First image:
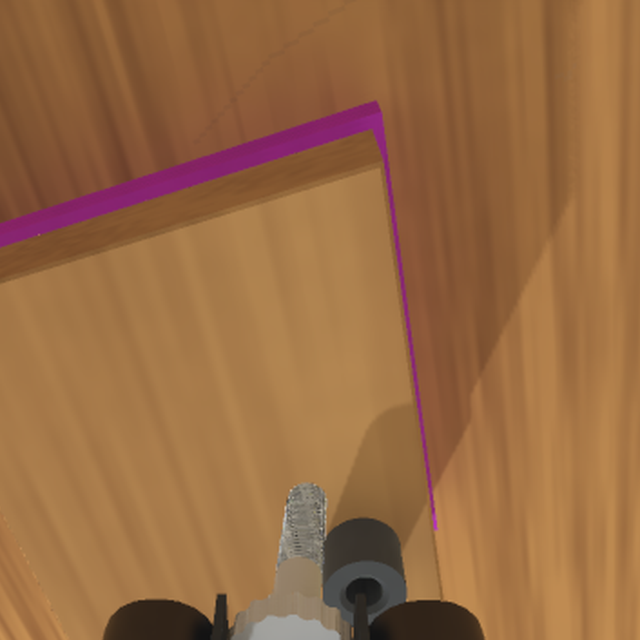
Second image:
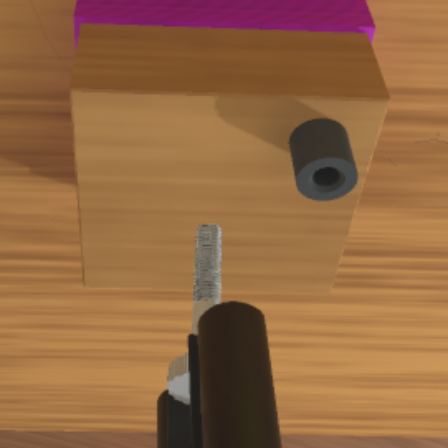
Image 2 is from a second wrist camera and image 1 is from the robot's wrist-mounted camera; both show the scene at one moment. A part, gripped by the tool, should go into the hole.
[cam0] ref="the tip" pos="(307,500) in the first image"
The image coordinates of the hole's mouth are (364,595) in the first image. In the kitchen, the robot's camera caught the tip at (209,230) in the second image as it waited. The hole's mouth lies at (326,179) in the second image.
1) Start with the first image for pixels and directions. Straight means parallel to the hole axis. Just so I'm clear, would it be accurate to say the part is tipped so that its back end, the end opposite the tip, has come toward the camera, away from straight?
Yes
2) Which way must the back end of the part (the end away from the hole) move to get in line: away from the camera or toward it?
Away from the camera
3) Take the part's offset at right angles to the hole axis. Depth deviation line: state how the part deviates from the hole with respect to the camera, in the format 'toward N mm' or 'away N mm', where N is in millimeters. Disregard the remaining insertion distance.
toward 23 mm
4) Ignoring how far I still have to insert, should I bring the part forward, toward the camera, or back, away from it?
I should bring it back.
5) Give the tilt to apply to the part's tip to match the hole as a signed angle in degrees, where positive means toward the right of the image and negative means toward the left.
-3°
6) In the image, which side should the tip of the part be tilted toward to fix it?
Left
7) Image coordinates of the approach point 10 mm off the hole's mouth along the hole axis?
(368,638)
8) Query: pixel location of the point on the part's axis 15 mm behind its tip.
(299,565)
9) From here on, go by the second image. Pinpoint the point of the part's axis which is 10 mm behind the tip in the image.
(207,273)
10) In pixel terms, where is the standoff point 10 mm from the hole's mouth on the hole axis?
(335,217)
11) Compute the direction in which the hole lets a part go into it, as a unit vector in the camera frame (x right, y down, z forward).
[0.00, -0.66, 0.75]
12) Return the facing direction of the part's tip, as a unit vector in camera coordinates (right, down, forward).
[0.06, -0.69, 0.73]
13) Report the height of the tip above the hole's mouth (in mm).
11
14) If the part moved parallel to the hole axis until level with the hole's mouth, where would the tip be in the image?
(207,188)
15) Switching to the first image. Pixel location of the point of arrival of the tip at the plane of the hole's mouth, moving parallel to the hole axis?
(307,457)
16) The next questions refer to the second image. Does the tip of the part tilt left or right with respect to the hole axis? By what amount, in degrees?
4 degrees right
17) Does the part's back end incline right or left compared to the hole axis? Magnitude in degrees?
4 degrees left
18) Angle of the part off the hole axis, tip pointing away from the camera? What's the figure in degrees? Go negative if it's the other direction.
-1
